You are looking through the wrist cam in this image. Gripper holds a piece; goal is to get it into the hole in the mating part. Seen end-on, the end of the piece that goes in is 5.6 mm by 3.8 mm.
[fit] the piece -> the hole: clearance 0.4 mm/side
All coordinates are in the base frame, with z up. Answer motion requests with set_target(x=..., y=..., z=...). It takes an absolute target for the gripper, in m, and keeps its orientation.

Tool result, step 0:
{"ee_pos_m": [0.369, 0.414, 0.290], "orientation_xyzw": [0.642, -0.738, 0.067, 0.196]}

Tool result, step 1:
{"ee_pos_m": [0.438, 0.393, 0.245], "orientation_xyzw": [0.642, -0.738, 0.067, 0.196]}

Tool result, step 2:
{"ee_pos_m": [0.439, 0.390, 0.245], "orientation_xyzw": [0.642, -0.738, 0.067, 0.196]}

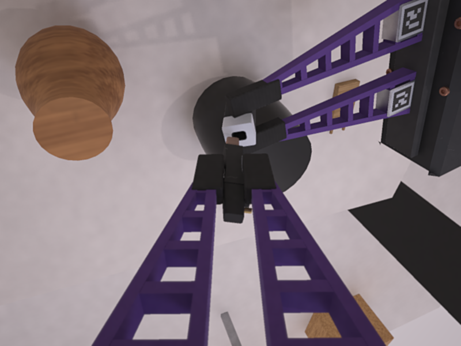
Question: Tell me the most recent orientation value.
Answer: [0.642, -0.738, 0.067, 0.196]
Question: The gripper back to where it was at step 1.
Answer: set_target(x=0.438, y=0.393, z=0.245)
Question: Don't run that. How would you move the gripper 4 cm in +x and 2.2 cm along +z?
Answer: set_target(x=0.479, y=0.390, z=0.267)
